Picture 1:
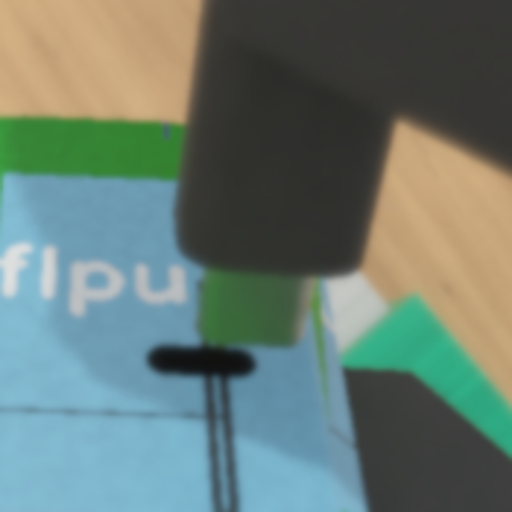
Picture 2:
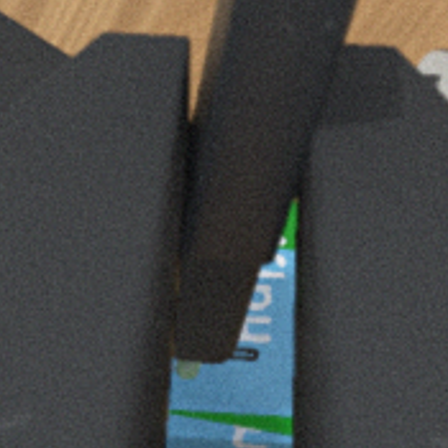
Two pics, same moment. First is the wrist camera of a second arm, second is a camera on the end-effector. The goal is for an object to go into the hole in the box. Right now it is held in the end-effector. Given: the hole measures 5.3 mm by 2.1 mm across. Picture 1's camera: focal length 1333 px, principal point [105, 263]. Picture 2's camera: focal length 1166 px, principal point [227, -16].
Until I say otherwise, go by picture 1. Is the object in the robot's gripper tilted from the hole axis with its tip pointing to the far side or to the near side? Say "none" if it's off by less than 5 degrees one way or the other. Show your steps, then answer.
If it were straight, the object would be seen about 45° from end-on
It's seen about 53° from end-on
Its rear end leans 53 - 45 = 8° to the far side, so its tip points to the near side
Final answer: Near side
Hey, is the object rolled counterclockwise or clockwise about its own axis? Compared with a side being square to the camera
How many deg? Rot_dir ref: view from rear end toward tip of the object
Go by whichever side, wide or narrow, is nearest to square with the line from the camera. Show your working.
Across its tip, its midline runs from [194, 331] to [301, 338]
Square to the camera, that would run from [195, 324] to [301, 344]
So it's rolled about 12° counterclockwise
Final answer: Counterclockwise, 12 degrees
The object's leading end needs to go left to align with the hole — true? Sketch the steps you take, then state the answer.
Tip at [248, 334], hole at [201, 361]
Gap along the axis ≈ 1.9 mm
Pushed straight in, it lands at [243, 363]
Its miss has a component of 41.6 px right
Scale that way ≈ 21.39 px/mm
Offset = 41.6 / 21.39 = 1.9 mm
Final answer: Yes
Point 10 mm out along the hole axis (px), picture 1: [225, 197]
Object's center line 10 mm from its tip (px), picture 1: [283, 145]
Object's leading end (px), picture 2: [188, 352]
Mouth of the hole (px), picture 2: [190, 344]
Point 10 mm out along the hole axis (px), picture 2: [190, 270]
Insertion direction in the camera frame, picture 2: [-0.02, 0.77, 0.64]
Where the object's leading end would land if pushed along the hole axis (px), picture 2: [188, 365]
